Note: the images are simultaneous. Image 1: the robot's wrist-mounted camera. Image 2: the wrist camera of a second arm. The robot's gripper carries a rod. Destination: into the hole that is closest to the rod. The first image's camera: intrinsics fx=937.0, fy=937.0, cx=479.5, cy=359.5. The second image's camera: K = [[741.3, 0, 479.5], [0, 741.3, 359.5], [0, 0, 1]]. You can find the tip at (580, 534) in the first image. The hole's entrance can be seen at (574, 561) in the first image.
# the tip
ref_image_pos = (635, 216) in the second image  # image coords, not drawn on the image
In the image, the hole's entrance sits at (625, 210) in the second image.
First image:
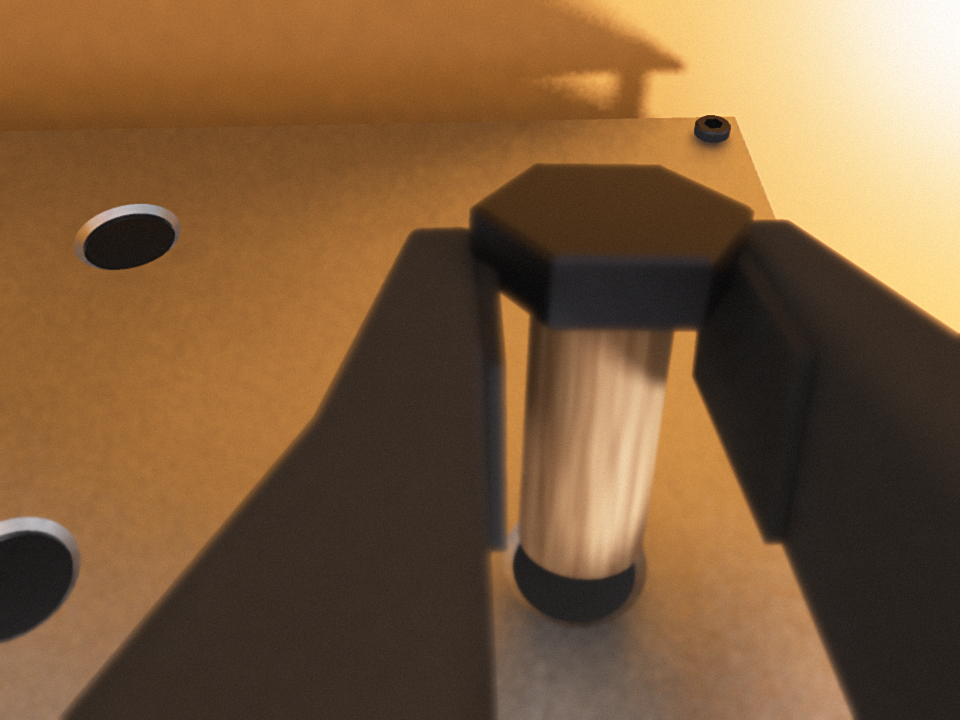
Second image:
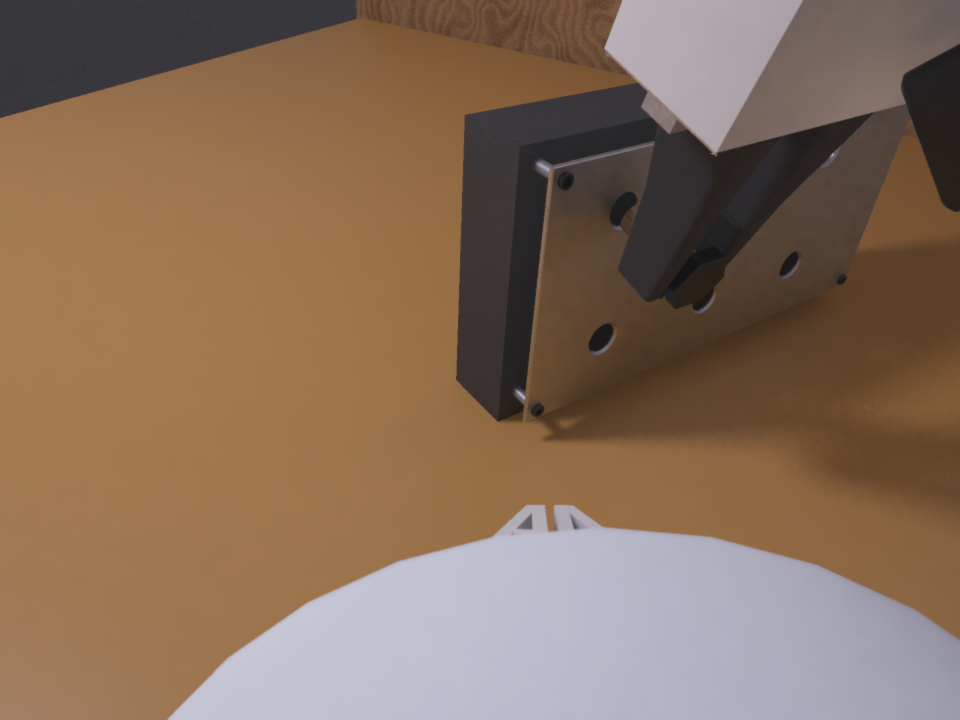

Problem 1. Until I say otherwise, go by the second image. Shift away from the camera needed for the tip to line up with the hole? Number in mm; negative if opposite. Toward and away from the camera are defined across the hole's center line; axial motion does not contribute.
0.2
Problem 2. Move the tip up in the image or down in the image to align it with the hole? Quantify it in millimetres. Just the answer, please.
0.2 mm up
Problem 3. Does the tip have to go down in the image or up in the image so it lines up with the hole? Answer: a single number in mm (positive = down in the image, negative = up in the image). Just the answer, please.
-0.2
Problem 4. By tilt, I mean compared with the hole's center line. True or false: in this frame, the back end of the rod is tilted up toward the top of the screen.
False
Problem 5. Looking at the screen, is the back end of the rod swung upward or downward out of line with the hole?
downward
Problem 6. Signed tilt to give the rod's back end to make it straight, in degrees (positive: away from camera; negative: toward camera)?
-7°
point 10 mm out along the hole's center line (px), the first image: (581, 510)
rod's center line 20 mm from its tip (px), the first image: (595, 379)
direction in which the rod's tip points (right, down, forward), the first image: [-0.02, 0.85, 0.52]
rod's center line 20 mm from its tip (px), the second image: (668, 251)
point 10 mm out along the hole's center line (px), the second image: (644, 221)
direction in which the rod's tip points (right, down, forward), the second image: [-0.50, -0.72, 0.48]
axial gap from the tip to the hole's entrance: 5.5 mm
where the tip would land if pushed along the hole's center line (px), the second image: (625, 210)
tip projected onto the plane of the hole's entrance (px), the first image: (576, 561)
